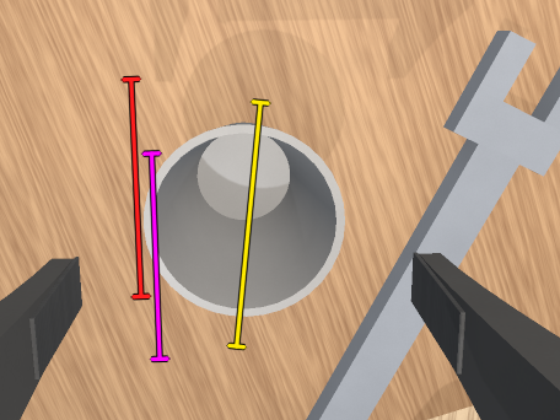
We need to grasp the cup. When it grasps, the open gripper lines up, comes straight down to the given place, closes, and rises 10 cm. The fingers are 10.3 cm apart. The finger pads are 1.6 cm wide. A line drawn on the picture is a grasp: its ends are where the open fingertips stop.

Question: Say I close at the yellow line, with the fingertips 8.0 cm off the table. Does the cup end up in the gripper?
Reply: No
